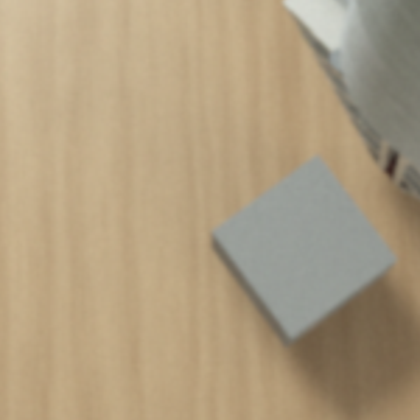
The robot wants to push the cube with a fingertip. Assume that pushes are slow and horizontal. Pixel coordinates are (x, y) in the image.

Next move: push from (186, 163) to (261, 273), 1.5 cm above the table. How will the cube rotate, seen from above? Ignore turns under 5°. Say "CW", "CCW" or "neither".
CCW
